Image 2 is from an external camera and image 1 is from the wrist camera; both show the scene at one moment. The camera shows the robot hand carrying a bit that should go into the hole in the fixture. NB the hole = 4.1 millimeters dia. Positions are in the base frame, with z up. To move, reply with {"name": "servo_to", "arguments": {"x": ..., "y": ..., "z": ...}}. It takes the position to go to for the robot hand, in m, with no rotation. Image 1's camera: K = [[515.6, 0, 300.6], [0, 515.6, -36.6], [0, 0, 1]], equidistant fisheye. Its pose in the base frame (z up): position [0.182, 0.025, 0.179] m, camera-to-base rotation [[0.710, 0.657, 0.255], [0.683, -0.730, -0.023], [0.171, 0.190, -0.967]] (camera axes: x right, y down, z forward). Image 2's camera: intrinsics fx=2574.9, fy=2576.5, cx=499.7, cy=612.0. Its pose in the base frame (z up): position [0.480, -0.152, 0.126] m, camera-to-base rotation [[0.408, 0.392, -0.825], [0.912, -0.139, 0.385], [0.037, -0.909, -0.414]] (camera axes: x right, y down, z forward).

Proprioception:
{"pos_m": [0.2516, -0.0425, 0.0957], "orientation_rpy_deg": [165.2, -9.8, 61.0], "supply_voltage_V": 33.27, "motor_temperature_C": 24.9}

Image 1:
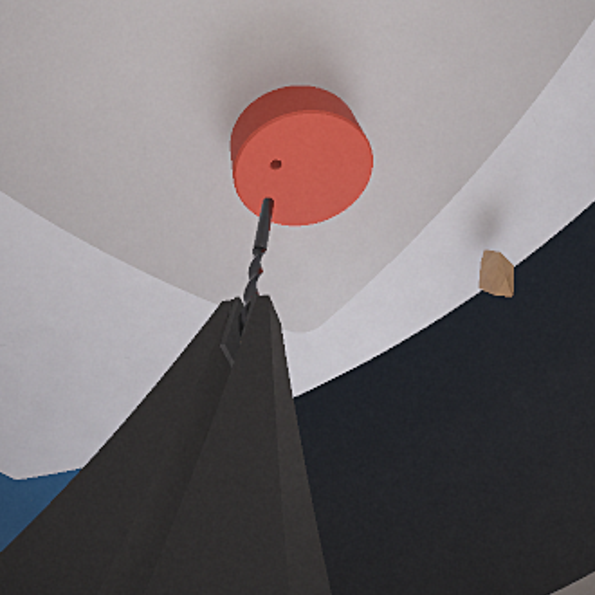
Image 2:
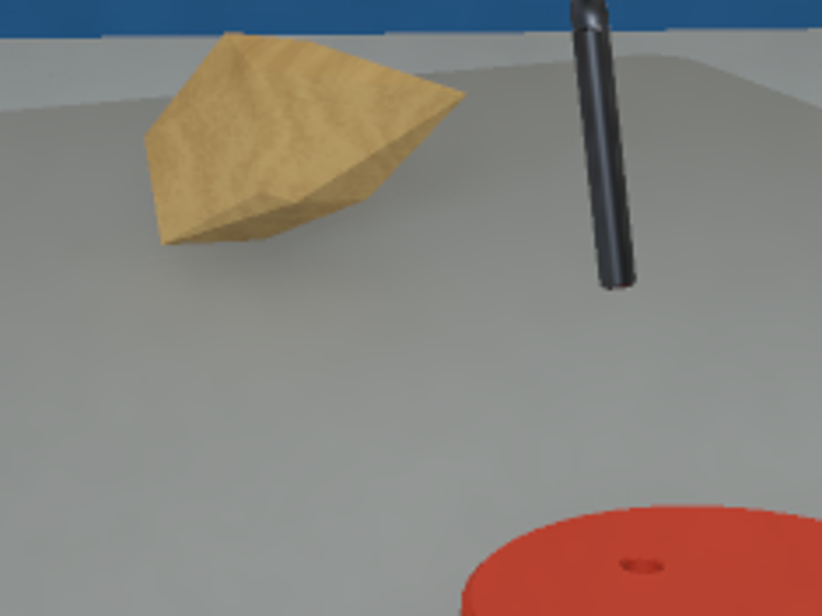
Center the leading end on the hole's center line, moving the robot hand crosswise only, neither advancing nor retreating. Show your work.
Now at [0.2516, -0.0425, 0.0957]
Move by [0.0072, 0.0008, 0.0000]
x: 0.2516 + 0.0072 = 0.2588
y: -0.0425 + 0.0008 = -0.0417
z: 0.0957 + 0.0000 = 0.0957
Answer: {"name": "servo_to", "arguments": {"x": 0.2588, "y": -0.0417, "z": 0.0957}}
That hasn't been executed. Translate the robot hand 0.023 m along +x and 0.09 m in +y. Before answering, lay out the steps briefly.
Now at [0.2516, -0.0425, 0.0957]
Move by [0.0230, 0.0900, 0.0000]
x: 0.2516 + 0.0230 = 0.2746
y: -0.0425 + 0.0900 = 0.0475
z: 0.0957 + 0.0000 = 0.0957
Answer: {"name": "servo_to", "arguments": {"x": 0.2746, "y": 0.0475, "z": 0.0957}}
